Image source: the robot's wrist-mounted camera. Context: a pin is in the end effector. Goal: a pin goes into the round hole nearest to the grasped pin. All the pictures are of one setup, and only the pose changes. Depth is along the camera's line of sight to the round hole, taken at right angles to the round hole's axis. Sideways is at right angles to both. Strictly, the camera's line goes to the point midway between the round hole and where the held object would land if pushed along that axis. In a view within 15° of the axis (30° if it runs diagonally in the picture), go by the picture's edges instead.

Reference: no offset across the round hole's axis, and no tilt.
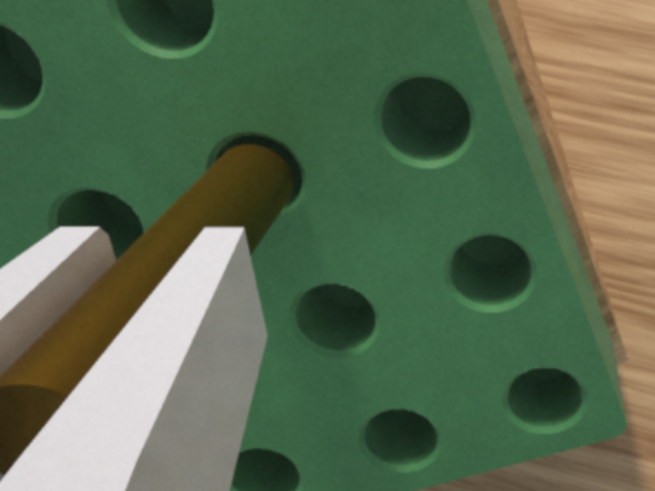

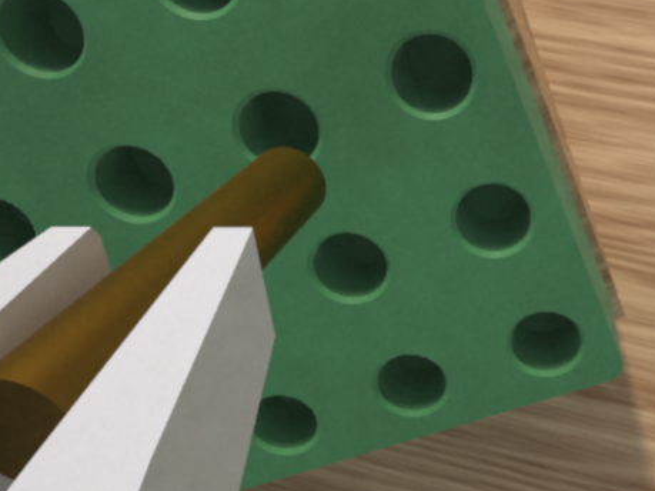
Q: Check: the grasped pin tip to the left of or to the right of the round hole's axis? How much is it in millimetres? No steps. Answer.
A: Right, 6 mm

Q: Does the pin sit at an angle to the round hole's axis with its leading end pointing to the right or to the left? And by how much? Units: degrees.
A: Right, 7.7°

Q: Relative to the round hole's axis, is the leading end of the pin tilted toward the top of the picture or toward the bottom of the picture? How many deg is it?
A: Up, 0.7°
